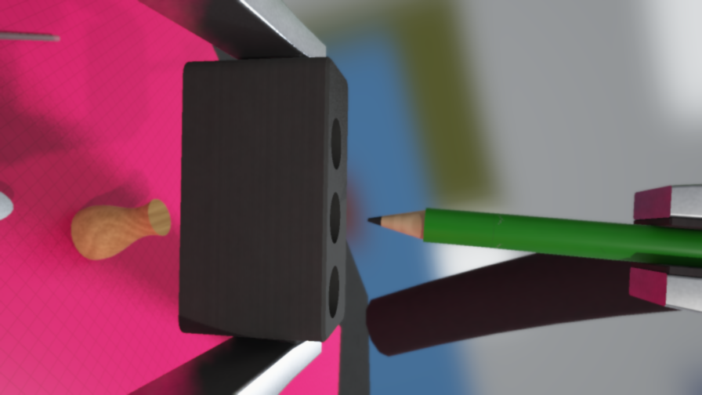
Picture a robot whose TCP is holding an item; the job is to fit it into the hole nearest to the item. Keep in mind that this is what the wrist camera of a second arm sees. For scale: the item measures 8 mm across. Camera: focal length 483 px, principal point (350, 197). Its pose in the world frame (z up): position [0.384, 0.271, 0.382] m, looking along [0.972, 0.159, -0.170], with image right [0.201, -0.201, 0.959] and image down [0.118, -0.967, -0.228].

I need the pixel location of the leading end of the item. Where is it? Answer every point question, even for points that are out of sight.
(367, 219)

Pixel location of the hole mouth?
(335, 217)

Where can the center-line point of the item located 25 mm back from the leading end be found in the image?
(476, 229)

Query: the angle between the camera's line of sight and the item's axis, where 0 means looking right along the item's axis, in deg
81.9

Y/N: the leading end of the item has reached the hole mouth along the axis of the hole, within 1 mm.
no

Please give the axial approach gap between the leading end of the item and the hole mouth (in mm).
8.8

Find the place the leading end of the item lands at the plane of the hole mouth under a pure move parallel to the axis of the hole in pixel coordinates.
(331, 219)

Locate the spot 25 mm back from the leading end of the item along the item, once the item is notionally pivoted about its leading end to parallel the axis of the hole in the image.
(476, 222)

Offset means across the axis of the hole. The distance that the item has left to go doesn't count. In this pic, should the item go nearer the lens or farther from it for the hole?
Farther

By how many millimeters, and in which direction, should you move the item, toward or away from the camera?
4.7 mm away from the camera

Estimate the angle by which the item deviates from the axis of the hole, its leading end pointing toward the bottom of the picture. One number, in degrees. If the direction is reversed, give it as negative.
-3.6

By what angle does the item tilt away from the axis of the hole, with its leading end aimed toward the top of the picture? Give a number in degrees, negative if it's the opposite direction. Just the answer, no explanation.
3.6

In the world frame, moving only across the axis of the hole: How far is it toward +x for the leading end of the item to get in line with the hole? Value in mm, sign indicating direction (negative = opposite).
4.6

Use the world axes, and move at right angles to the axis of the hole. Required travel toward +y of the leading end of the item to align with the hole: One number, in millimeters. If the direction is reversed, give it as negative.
0.7

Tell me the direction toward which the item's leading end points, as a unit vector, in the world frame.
[-0.03, 0.30, -0.95]

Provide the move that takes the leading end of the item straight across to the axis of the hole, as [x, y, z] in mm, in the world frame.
[4.6, 0.7, 0.0]
